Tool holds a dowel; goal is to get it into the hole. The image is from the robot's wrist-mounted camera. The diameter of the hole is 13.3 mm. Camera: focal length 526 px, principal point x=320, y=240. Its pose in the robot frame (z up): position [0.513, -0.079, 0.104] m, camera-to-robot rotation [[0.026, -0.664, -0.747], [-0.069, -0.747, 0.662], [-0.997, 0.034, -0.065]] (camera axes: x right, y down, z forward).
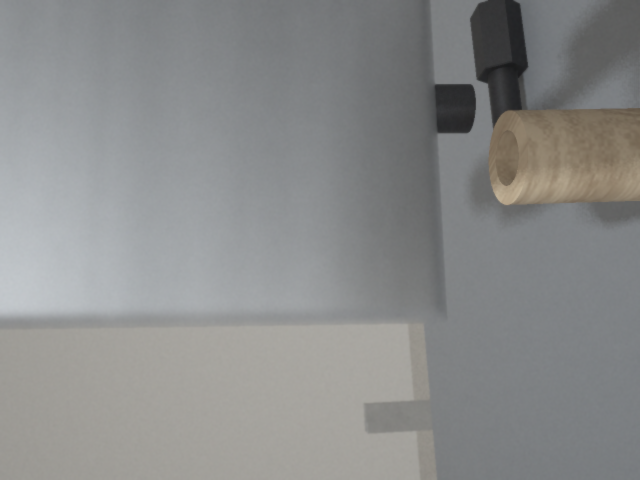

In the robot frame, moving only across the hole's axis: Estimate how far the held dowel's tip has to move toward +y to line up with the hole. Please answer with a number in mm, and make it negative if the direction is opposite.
-21
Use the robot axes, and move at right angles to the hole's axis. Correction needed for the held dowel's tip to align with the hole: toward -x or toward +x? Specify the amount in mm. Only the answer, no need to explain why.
+x, 1 mm
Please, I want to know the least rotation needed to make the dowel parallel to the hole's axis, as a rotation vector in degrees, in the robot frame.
[3, 1, 0]
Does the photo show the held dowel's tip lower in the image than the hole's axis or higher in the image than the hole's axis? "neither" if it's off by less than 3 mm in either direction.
Higher
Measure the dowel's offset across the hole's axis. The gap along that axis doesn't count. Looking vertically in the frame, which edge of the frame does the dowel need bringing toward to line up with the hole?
The bottom edge
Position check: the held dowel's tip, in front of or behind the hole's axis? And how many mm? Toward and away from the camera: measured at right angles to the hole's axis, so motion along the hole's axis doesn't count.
Behind, 17 mm
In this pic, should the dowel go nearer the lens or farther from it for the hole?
Nearer
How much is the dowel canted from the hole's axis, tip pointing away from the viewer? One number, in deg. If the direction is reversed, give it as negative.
-3
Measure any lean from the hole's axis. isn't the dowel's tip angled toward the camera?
yes
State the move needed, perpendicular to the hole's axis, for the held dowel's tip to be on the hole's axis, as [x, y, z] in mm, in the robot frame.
[0.5, -21.5, 0.0]
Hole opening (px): x=506, y=158
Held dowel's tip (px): x=468, y=108
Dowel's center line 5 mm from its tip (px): x=449, y=108
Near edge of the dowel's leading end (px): x=475, y=107
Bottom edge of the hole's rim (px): x=505, y=185
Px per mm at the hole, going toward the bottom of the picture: 4.2
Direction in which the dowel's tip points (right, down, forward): [1.00, -0.01, 0.02]
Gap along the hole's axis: 4 mm
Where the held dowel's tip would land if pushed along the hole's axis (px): x=481, y=108
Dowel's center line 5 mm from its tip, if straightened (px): x=450, y=109
